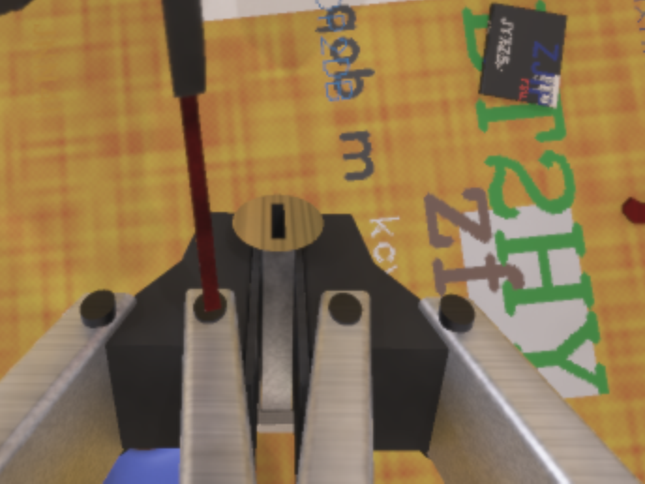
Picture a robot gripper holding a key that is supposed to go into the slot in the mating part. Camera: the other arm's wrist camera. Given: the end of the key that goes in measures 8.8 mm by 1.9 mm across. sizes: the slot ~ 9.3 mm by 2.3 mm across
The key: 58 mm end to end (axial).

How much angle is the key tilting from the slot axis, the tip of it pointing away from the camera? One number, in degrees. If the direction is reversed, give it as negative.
4
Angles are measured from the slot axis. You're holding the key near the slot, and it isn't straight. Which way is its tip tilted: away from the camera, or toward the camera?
away
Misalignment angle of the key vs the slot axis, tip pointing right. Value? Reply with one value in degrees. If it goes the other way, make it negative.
4
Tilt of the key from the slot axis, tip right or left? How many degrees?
right, 4°
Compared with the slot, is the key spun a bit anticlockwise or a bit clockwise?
anticlockwise
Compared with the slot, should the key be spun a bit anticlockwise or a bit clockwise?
clockwise
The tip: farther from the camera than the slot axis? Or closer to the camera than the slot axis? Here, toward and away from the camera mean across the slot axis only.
closer
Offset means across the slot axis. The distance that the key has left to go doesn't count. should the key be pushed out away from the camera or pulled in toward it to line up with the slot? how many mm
pushed out away from the camera, 16.4 mm
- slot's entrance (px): [278, 220]
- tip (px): [211, 300]
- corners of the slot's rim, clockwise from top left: [270, 203], [284, 203], [286, 239], [271, 239]
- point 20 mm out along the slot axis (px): [279, 105]
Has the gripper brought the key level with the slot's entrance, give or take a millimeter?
yes
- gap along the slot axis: 0.3 mm
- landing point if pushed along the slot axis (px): [211, 302]
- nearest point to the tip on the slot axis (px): [278, 218]
